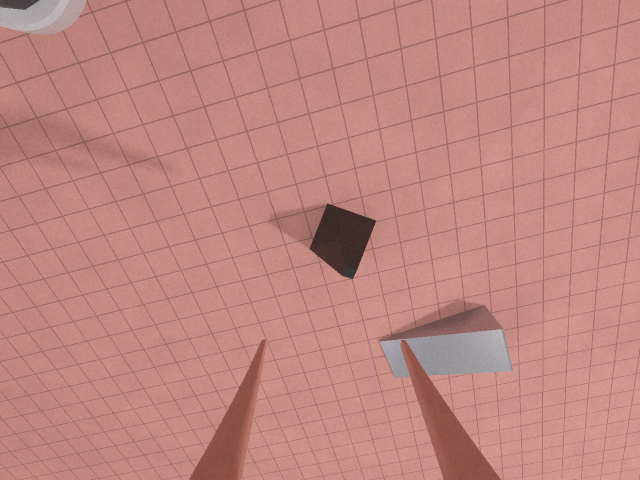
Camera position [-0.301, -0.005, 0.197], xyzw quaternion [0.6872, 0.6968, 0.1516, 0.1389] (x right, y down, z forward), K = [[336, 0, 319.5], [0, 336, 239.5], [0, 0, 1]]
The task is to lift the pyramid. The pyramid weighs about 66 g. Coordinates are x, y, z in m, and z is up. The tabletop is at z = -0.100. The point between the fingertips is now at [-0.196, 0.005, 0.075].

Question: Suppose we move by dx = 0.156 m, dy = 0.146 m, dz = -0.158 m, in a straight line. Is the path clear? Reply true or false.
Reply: false

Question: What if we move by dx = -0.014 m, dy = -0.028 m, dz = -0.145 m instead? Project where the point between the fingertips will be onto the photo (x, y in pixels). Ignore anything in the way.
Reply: [291, 210]

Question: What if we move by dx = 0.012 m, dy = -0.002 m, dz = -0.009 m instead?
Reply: [328, 349]

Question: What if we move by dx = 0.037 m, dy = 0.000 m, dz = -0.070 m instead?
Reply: [326, 316]
